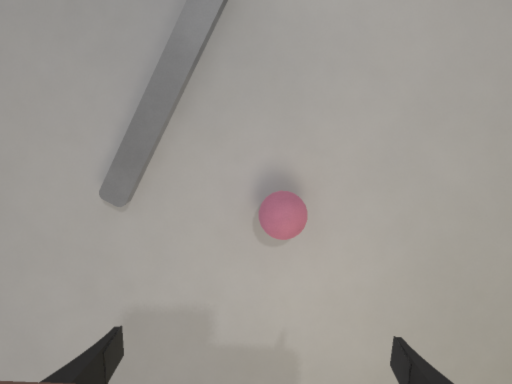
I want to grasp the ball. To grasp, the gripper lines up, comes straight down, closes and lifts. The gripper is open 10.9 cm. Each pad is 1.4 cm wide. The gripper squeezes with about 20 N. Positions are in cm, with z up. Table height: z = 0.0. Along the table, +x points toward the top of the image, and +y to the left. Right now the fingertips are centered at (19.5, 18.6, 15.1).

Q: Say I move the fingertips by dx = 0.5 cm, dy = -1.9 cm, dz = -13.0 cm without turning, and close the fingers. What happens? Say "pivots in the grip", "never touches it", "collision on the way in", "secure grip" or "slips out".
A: secure grip

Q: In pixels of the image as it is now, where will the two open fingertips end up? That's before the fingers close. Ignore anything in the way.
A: (213, 225) and (355, 230)

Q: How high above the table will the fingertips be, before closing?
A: 2.1 cm

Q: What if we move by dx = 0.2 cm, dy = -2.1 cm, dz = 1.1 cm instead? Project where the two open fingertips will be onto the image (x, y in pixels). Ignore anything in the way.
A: (167, 356) and (461, 367)

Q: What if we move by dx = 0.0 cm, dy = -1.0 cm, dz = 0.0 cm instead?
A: (148, 340) and (417, 350)

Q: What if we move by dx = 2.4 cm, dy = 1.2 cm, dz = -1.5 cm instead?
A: (104, 269) and (354, 277)

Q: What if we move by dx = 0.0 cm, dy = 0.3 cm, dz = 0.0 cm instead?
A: (117, 340) and (385, 350)
